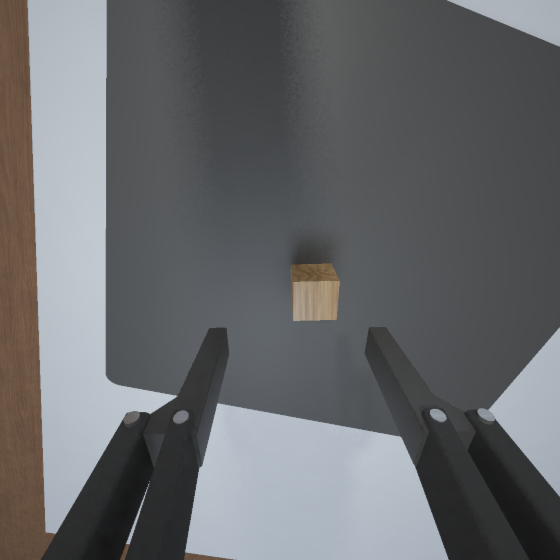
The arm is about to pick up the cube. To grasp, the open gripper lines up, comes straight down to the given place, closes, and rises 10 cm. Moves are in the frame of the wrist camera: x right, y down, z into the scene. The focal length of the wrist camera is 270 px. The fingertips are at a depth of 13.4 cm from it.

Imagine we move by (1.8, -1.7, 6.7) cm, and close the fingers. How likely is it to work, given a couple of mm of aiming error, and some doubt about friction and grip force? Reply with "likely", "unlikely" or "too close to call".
too close to call
